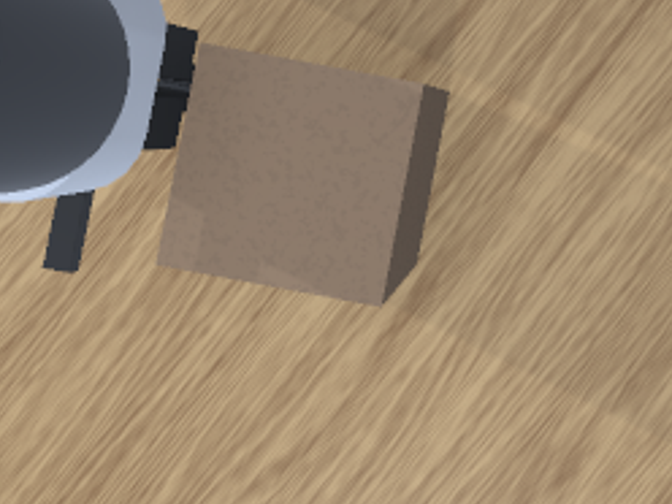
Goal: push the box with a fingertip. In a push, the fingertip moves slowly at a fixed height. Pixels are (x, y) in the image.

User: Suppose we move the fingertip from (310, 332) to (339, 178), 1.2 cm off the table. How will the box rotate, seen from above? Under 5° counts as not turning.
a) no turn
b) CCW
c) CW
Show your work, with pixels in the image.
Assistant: In the image, it goes mostly up.
The center of mass is at (321, 166). Projected to the push's height, it's at (341, 162).
The push's line passes through the center of mass.
Pushing up, through the center of mass, slides it with almost no turn.
Answer: a
